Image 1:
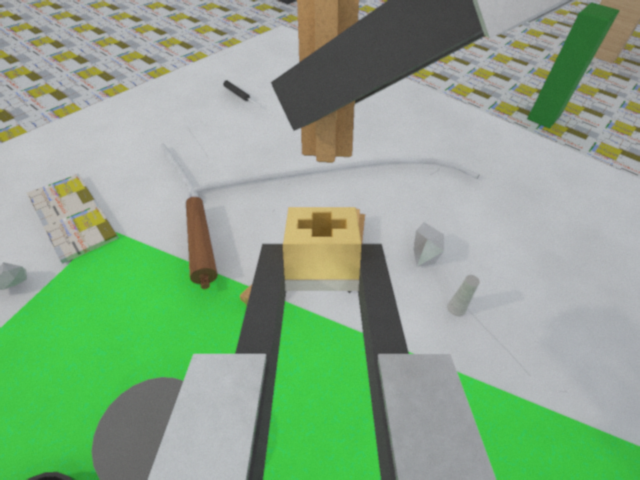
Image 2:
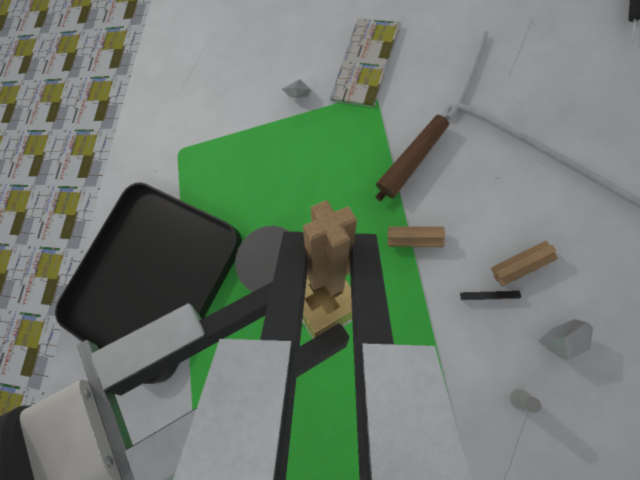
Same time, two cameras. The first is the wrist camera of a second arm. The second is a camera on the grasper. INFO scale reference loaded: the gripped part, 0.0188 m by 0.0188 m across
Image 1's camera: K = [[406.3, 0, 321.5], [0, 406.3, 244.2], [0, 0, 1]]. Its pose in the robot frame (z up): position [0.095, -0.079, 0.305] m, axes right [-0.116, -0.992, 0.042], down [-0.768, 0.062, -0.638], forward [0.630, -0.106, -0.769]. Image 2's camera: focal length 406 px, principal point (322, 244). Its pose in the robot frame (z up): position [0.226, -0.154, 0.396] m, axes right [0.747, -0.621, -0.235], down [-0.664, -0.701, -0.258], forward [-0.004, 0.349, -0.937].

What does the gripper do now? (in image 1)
Turn the gripped part 5° counterclockwise, as seen from its rear end. Shift the gripped part 2.1 mm left and 1.1 mm towards the camera. Then slide it straight in.
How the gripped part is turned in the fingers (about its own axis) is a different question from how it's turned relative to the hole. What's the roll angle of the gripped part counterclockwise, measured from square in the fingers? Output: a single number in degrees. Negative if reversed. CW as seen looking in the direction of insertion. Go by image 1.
28
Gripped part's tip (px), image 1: (327, 154)
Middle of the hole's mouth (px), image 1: (322, 223)
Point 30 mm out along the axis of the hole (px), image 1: (322, 153)
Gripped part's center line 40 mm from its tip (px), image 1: (328, 35)
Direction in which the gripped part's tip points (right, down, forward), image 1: [0.00, 0.84, 0.55]
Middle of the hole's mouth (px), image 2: (324, 295)
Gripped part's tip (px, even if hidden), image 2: (328, 276)
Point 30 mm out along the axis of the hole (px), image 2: (324, 274)
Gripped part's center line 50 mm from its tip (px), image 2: (330, 225)
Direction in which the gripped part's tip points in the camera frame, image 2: [0.00, 0.45, 0.89]
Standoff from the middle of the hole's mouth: 29.4 mm
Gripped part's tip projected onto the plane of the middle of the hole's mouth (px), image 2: (327, 297)
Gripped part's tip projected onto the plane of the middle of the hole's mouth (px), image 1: (327, 222)
